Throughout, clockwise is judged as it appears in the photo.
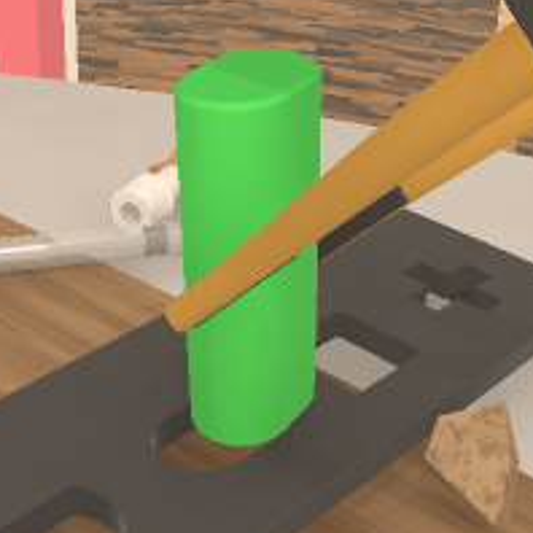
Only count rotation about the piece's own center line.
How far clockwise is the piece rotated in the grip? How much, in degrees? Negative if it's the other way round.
-10.2
